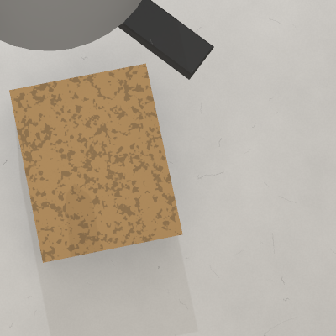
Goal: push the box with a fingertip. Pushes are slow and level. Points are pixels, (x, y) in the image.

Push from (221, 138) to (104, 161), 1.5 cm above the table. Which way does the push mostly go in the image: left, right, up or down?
left

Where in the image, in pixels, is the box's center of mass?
(94, 164)

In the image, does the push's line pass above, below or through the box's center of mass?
Through it

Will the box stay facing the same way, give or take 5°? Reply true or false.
true
